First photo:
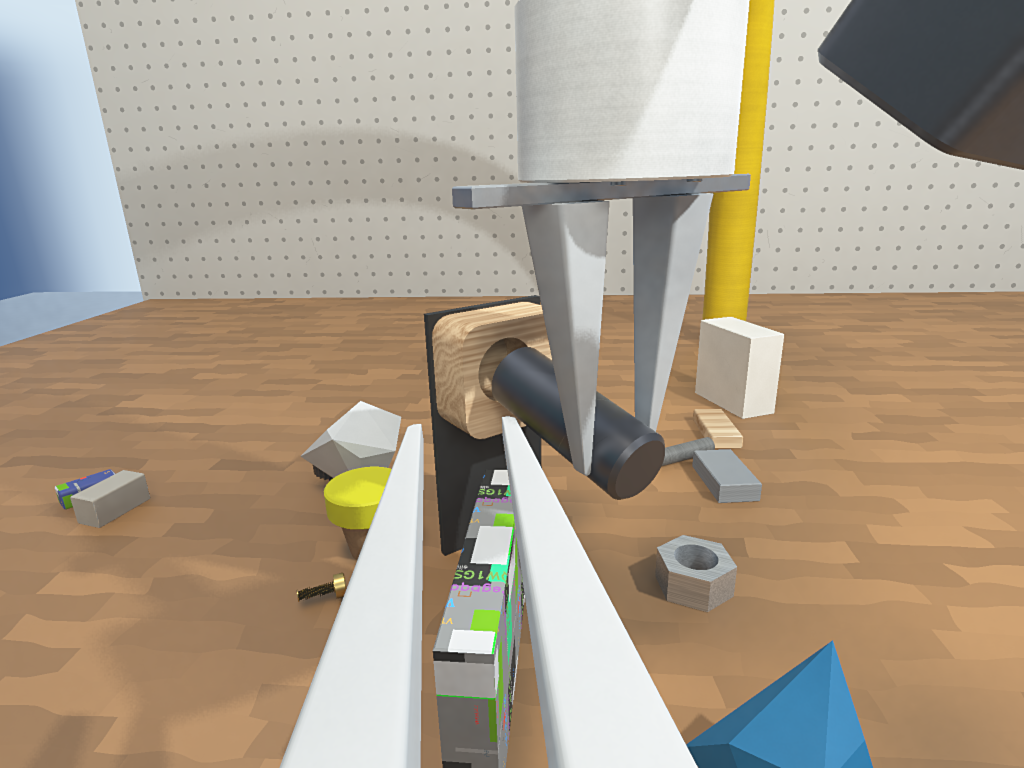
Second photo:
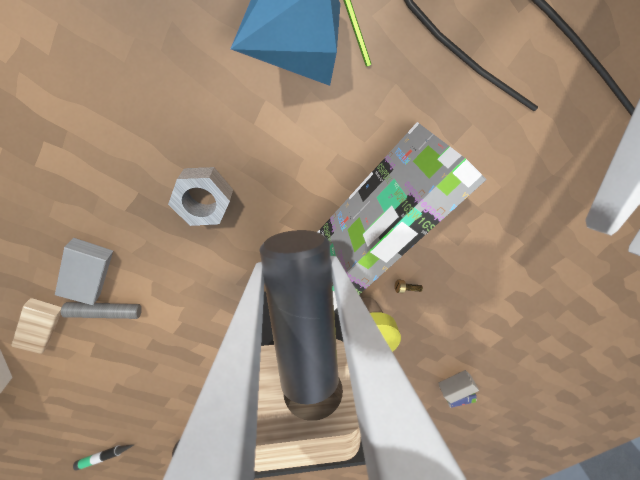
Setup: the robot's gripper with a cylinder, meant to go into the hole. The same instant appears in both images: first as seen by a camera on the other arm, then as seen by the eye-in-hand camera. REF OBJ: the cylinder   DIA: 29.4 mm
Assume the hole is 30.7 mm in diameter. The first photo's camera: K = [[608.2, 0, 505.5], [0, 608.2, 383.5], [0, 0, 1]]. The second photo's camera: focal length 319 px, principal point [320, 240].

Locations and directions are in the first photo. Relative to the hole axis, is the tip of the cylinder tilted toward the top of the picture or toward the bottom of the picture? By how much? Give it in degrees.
up, 11 deg
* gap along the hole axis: 5.4 mm
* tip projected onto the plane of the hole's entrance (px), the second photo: [310, 388]
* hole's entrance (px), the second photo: [313, 390]
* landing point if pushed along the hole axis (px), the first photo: [508, 371]
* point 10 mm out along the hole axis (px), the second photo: [312, 378]
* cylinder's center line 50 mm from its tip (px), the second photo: [300, 298]
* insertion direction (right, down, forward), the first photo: [-0.57, -0.26, 0.78]
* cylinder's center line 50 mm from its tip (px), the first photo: [589, 430]
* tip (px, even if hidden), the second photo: [310, 382]
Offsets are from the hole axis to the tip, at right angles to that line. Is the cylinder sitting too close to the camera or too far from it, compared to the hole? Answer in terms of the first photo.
Too far
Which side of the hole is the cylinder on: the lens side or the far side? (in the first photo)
the far side
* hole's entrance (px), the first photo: [506, 370]
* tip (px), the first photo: [515, 374]
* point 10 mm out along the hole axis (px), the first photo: [519, 375]
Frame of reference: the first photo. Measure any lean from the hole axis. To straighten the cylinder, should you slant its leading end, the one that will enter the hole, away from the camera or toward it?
away
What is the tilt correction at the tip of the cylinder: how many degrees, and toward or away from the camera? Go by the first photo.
8° away from the camera
